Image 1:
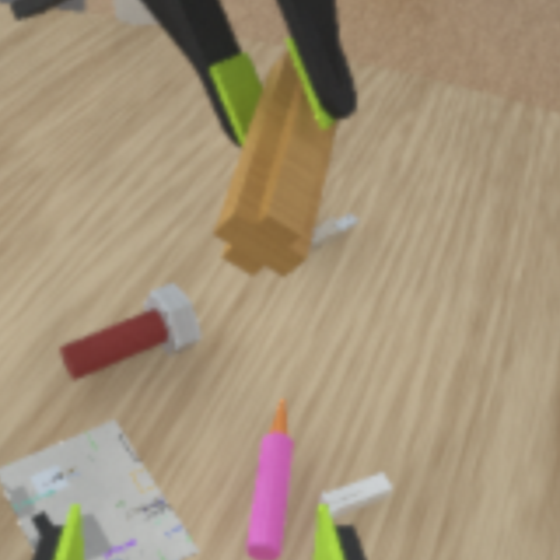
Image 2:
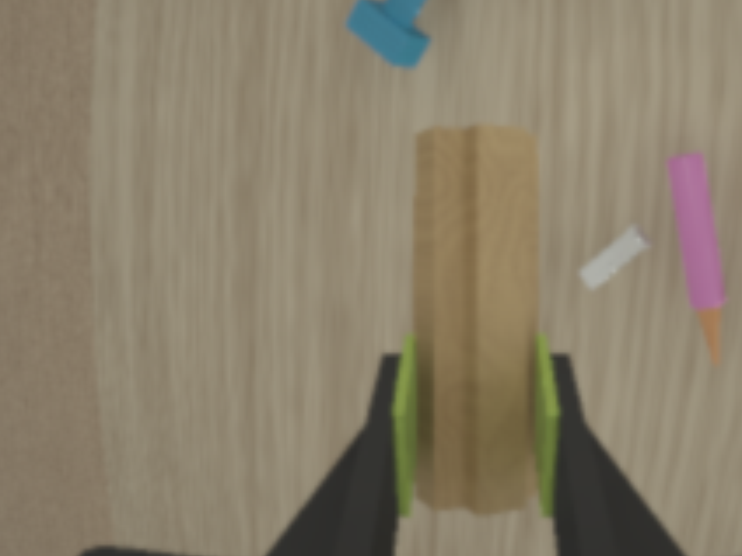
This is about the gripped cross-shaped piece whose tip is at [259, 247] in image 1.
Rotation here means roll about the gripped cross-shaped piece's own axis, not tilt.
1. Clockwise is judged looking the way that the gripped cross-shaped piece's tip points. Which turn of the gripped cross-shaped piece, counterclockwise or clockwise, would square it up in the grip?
counterclockwise
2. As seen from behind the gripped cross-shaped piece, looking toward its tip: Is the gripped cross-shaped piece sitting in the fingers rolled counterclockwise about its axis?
no
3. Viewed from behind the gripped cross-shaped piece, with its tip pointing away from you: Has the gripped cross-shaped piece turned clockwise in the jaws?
yes
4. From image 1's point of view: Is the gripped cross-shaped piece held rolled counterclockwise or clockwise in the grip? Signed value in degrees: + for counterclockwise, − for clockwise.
26
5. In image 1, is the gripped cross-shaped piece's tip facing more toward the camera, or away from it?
toward
